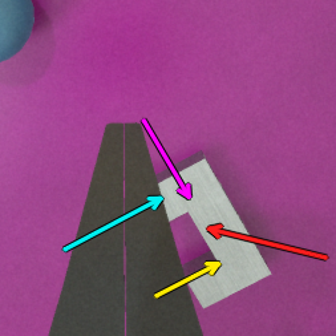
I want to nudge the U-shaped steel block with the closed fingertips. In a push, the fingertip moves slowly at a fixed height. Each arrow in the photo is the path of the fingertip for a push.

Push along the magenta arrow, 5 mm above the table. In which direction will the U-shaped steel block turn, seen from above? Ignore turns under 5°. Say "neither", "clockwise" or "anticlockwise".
neither
